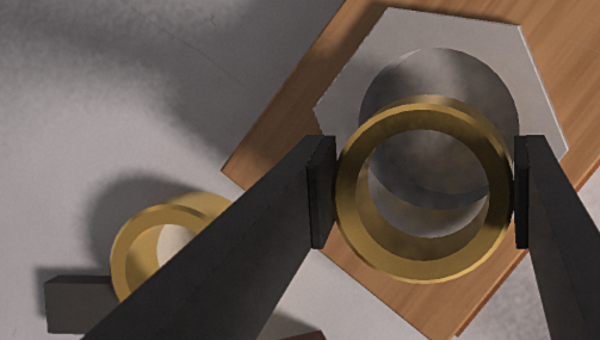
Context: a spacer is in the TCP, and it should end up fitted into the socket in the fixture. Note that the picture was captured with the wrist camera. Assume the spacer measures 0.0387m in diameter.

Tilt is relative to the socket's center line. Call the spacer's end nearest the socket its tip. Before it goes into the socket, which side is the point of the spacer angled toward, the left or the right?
It's angled toward the left.
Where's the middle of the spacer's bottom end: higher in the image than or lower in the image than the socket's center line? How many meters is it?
Lower, 0.0101 m
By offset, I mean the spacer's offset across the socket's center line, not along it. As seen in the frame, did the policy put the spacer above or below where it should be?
Below
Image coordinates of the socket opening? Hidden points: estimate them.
[437, 129]
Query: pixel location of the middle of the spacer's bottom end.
[428, 178]
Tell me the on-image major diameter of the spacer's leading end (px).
169 px
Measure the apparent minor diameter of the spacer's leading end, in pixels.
164 px
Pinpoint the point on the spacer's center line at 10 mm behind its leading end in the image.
[425, 188]
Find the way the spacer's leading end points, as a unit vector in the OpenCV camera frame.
[0.00, -0.10, 1.00]
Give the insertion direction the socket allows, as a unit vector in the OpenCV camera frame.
[0.13, -0.10, 0.99]
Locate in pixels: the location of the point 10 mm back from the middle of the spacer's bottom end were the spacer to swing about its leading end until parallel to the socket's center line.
[419, 188]
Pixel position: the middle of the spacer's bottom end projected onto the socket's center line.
[431, 134]
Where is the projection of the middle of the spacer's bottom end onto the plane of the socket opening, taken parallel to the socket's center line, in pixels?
[435, 171]
